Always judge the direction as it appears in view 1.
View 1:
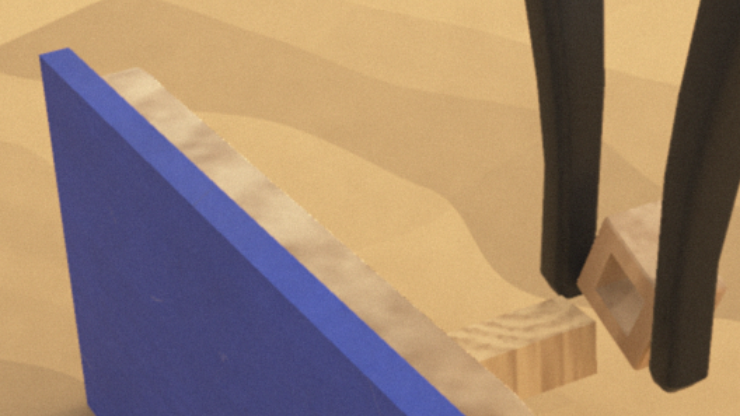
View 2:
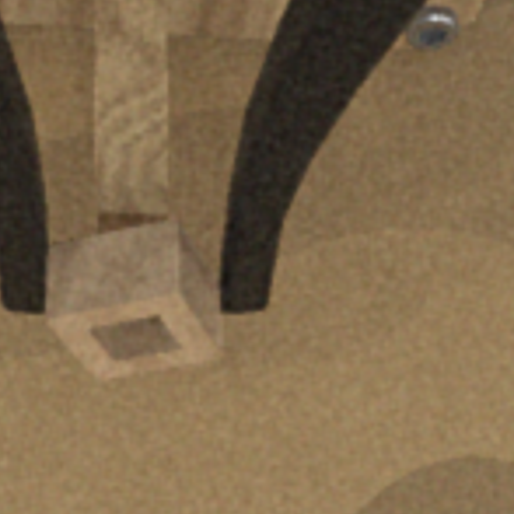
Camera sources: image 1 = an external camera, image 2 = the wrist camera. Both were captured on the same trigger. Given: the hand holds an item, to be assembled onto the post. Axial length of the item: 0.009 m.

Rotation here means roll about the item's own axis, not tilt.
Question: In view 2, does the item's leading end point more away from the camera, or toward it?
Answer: away
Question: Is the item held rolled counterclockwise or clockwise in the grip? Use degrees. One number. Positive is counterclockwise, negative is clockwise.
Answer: -22
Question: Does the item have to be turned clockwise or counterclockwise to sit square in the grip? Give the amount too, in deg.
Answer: 22° counterclockwise
